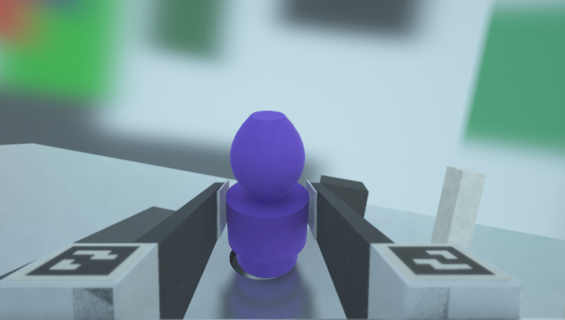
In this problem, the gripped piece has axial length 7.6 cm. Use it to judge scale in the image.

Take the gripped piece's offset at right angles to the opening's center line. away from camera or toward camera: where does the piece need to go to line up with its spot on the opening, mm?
away from camera, 2.4 mm
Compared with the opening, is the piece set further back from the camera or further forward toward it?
Further forward
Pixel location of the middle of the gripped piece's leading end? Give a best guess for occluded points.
[267, 256]
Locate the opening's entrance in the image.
[262, 255]
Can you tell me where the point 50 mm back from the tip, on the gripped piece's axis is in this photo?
[267, 170]
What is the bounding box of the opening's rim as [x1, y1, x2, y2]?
[231, 236, 293, 278]
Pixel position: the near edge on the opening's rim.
[262, 278]
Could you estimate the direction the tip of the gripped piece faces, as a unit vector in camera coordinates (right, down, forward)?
[-0.01, 0.91, 0.40]
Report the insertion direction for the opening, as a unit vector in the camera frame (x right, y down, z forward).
[-0.01, 0.91, 0.40]
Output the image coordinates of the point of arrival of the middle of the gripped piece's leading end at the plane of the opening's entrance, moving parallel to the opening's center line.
[267, 258]
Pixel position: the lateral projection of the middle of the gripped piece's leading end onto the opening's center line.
[262, 253]
